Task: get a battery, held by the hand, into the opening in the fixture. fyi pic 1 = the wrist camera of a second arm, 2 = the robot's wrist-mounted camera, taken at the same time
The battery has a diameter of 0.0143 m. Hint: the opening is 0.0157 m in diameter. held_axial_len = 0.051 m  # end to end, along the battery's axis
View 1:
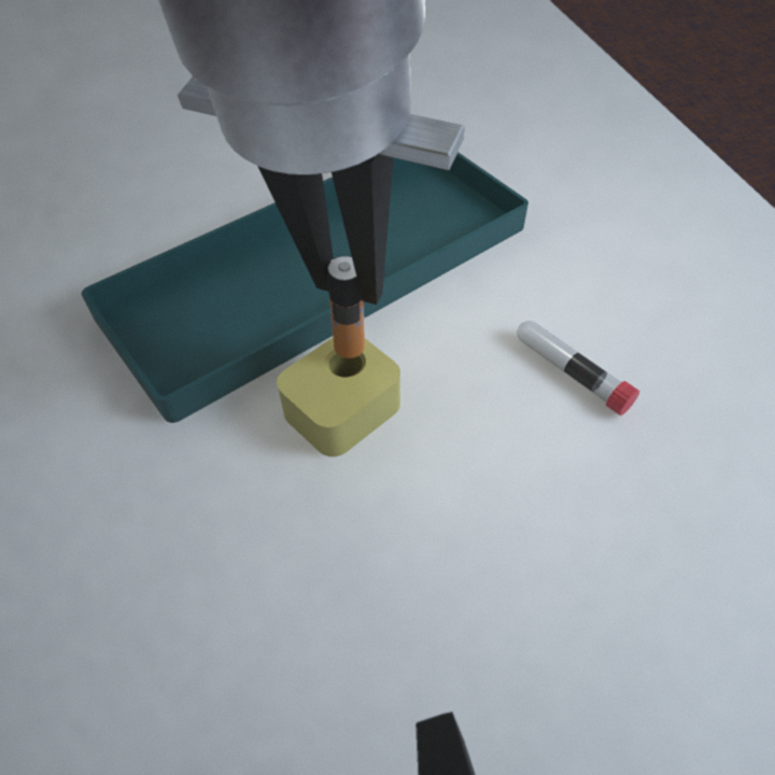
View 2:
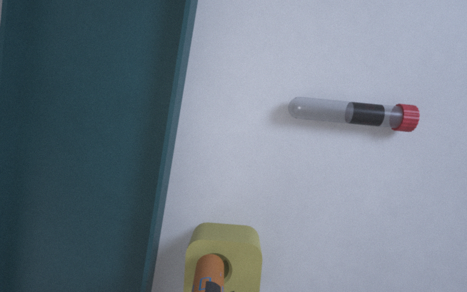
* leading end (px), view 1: [349, 346]
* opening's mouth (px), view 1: [345, 361]
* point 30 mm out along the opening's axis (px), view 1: [341, 316]
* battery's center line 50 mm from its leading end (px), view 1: [344, 267]
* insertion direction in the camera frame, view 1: [0.00, 0.61, 0.79]
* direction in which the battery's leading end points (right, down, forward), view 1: [-0.02, 0.57, 0.82]
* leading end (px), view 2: [210, 266]
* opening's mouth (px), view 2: [214, 270]
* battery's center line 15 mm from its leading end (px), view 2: [208, 284]
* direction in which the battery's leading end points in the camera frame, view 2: [-0.04, -0.14, 0.99]
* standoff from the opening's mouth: 5.3 mm
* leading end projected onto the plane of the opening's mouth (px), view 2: [211, 261]
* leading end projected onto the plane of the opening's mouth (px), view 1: [350, 354]
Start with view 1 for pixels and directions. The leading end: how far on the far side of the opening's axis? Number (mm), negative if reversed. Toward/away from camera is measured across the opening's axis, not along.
4.5
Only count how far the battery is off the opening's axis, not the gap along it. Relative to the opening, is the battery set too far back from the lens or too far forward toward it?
Too far back from the lens, 4.5 mm.
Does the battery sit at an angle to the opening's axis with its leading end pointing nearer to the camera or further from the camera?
further
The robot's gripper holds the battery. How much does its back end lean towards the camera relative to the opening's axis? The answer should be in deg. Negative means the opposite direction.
3
